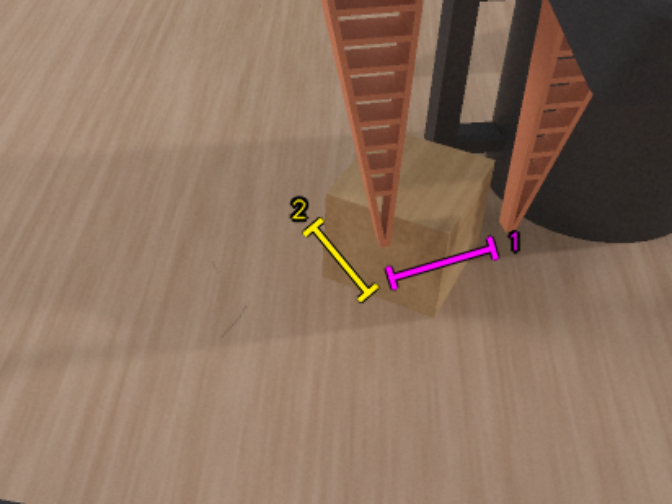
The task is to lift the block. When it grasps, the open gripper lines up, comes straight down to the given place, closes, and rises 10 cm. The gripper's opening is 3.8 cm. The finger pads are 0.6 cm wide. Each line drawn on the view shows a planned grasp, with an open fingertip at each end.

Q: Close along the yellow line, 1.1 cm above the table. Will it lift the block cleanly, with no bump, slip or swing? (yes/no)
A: no
